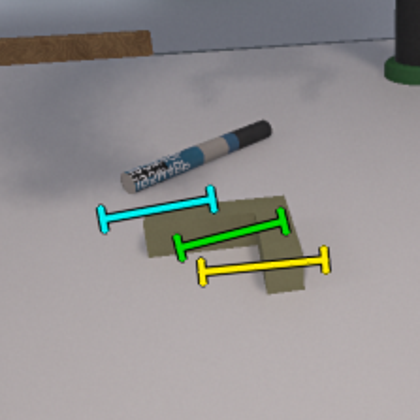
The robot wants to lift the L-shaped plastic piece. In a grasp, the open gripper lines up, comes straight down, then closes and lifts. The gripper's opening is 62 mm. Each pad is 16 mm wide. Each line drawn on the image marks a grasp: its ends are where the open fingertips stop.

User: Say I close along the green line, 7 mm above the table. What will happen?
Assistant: A finger hits the L-shaped plastic piece on the way in.
